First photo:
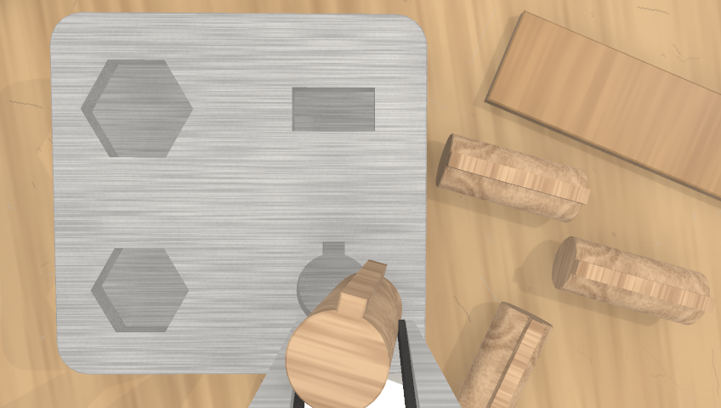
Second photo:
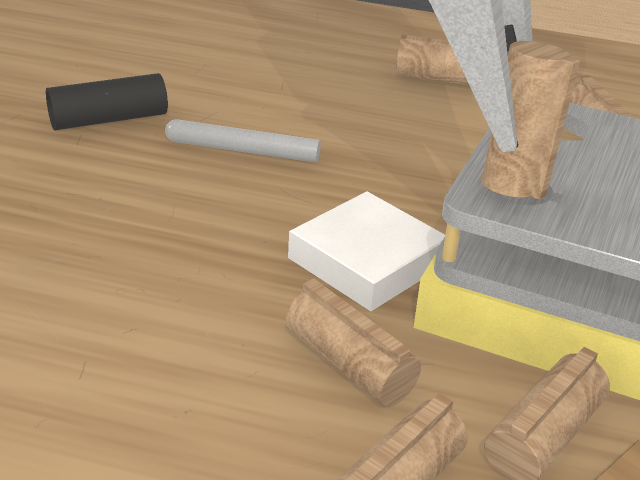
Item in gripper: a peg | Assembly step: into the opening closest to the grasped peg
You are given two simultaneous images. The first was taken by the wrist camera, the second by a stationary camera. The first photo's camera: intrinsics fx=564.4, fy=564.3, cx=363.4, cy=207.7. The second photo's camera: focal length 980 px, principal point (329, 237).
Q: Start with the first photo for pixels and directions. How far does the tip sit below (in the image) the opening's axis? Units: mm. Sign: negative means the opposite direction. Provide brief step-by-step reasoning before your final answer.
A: Tip at (366, 307), opening at (333, 290)
Gap along the axis ≈ 5.1 mm
Pushed straight in, it lands at (365, 303)
Its miss has a component of 13.7 px down in the image
Scale that way ≈ 3.52 px/mm
Offset = 13.7 / 3.52 = 3.9 mm
Answer: 3.9
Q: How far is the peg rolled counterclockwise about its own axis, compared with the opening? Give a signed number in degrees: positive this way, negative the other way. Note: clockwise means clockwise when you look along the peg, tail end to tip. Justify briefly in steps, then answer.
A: Across its tip, its midline runs from (331, 298) to (400, 317)
Matched to the opening, that would run from (330, 306) to (402, 308)
So it's rolled about 14° clockwise
Answer: -14
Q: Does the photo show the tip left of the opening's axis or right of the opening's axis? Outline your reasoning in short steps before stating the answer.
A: Tip at (366, 307), opening at (333, 290)
Gap along the axis ≈ 5.1 mm
Pushed straight in, it lands at (365, 303)
Its miss has a component of 32.0 px right
Scale that way ≈ 3.55 px/mm
Offset = 32.0 / 3.55 = 9.0 mm
Answer: Right
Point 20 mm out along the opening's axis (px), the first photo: (330, 305)
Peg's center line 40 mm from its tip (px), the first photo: (343, 349)
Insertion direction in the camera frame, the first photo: [-0.02, -0.04, 1.00]
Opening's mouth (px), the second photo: (523, 188)
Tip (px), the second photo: (509, 185)
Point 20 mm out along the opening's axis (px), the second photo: (534, 139)
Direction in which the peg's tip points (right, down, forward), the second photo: [-0.12, 0.88, 0.47]
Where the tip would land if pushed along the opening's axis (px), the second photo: (506, 197)
